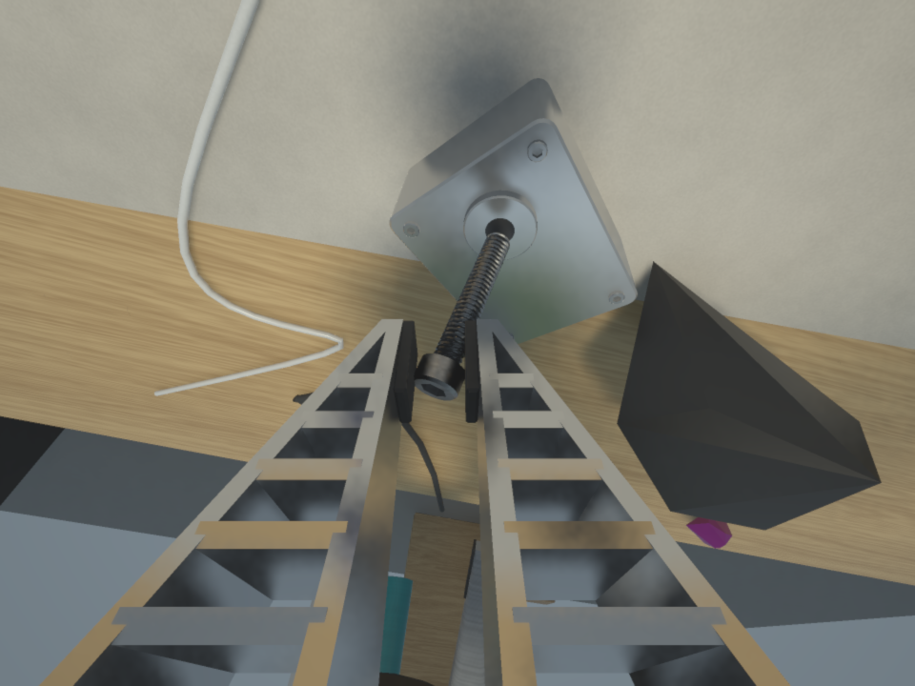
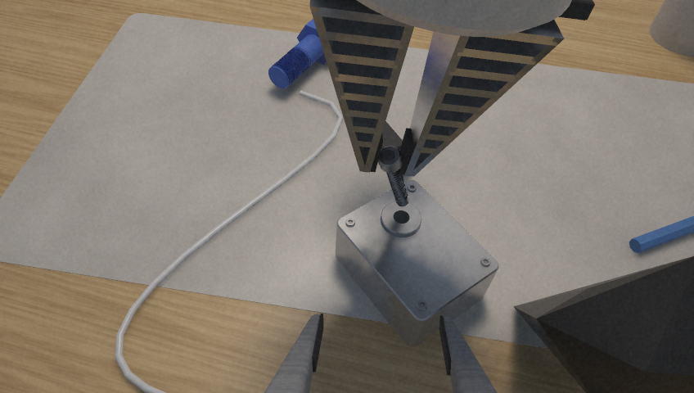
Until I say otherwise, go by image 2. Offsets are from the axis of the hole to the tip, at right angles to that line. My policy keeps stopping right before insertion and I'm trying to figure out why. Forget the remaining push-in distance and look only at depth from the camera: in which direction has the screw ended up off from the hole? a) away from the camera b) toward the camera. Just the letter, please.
a
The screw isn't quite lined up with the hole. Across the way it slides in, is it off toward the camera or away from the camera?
away
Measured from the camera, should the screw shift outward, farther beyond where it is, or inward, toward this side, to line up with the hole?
Inward
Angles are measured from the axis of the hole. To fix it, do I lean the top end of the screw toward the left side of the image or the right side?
Right side
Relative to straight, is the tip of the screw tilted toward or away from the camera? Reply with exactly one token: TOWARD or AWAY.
AWAY
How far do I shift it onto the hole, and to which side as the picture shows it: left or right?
1.0 mm to the right
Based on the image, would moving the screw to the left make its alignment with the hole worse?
Yes
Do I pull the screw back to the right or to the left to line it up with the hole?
right
